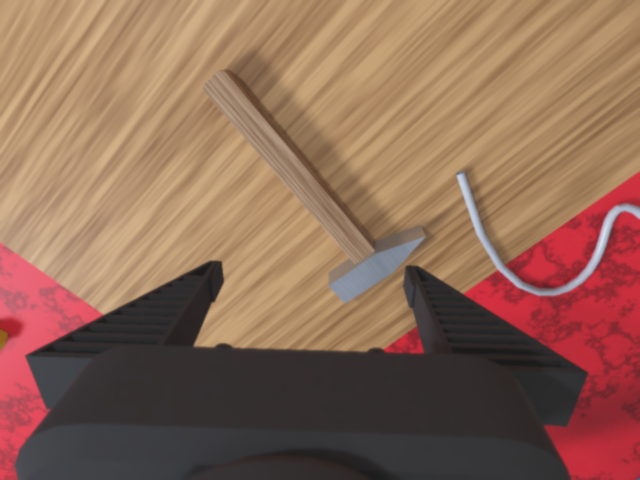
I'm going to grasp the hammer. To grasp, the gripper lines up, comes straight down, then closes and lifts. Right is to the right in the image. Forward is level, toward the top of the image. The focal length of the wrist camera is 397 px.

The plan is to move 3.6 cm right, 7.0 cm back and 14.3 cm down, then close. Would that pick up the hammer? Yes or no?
Yes

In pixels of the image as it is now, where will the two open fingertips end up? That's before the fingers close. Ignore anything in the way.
(324, 257) and (413, 259)

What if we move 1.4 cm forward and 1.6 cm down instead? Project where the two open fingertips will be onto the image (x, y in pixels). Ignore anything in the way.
(228, 223) and (399, 226)

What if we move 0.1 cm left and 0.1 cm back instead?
(221, 272) and (401, 277)

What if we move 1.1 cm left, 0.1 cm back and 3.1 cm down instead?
(218, 239) and (369, 242)

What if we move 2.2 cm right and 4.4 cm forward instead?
(273, 159) and (482, 162)

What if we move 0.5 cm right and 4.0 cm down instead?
(255, 230) and (402, 233)

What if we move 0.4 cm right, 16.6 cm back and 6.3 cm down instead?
(275, 429) and (374, 432)

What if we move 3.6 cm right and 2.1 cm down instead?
(318, 248) and (481, 252)

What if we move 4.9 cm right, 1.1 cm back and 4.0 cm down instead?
(346, 251) and (491, 255)
